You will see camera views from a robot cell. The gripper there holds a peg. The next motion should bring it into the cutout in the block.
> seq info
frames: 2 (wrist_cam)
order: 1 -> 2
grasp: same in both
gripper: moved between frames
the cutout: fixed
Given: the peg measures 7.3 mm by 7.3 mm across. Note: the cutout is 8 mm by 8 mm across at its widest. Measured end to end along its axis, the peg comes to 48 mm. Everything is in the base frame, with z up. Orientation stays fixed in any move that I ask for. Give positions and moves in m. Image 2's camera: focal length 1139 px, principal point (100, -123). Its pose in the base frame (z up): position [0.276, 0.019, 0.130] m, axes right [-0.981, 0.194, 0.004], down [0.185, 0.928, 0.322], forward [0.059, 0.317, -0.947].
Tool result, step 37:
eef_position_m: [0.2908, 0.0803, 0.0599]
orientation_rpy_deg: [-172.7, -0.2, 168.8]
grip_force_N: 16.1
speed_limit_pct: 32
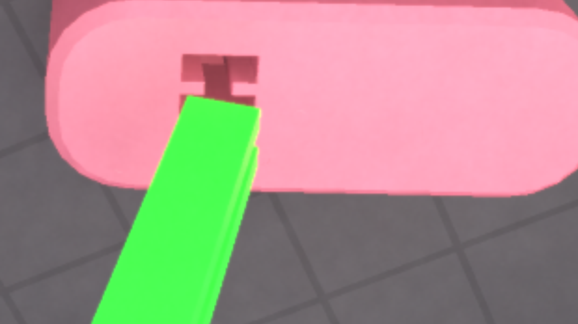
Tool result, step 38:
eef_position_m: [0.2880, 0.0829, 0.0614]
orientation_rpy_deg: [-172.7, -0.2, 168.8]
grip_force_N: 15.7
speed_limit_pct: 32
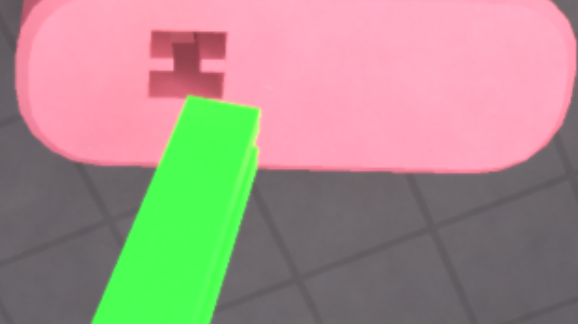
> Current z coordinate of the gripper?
0.0614 m
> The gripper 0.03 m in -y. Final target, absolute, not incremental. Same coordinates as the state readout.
[0.2880, 0.0529, 0.0614]
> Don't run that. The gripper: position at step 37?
[0.2908, 0.0803, 0.0599]
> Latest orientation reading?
[-172.7, -0.2, 168.8]
